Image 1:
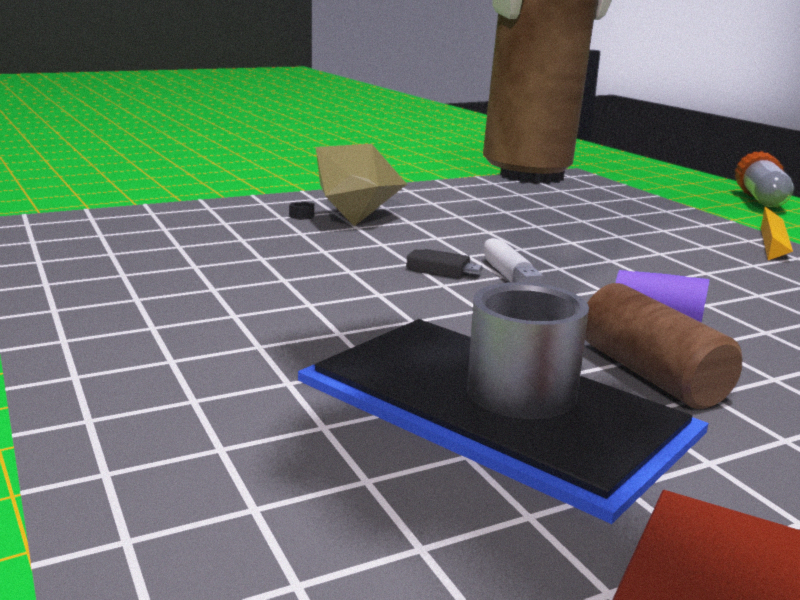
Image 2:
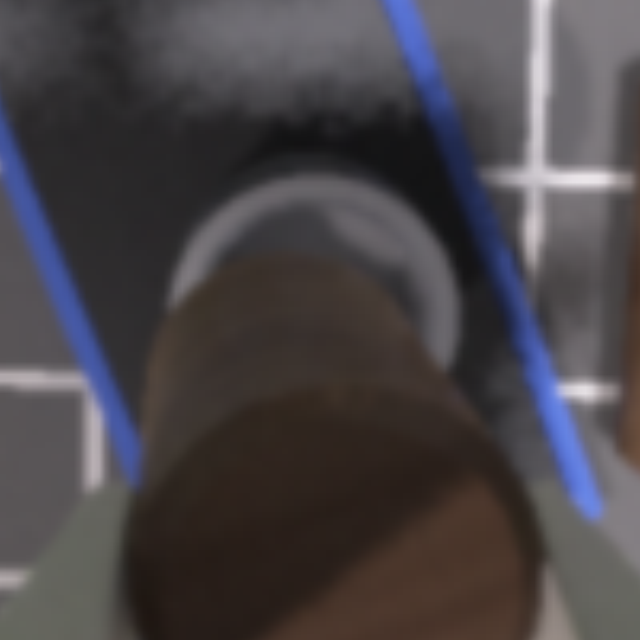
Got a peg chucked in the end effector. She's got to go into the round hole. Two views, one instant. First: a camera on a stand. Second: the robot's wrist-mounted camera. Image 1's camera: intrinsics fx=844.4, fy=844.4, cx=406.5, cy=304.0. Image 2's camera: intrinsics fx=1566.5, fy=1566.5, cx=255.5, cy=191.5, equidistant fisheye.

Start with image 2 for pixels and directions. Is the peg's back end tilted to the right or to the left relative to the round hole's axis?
Right

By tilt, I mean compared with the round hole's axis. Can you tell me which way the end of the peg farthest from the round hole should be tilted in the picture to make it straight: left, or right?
Left

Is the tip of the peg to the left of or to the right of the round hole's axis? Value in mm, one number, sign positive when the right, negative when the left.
-4.4

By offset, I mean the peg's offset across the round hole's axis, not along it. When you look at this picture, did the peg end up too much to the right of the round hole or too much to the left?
left

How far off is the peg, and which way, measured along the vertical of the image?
2.3 mm toward the top

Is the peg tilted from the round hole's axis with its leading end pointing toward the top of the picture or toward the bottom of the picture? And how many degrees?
0 deg
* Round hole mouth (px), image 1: (530, 302)
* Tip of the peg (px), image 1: (526, 165)
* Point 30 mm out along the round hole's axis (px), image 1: (540, 205)
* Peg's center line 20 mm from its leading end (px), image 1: (535, 93)
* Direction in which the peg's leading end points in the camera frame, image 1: [-0.08, 0.93, 0.35]
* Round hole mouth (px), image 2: (314, 319)
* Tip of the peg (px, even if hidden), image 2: (284, 382)
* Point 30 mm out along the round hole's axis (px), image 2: (325, 377)
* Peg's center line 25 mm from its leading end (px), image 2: (304, 456)
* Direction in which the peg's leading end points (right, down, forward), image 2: [-0.05, -0.11, 0.99]
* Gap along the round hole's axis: 41.7 mm
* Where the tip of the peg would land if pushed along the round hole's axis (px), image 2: (278, 301)
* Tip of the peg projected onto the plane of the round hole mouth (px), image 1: (514, 301)

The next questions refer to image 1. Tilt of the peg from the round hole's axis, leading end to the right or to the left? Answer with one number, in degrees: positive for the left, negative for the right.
+2

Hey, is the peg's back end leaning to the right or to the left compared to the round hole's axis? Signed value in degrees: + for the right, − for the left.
+2
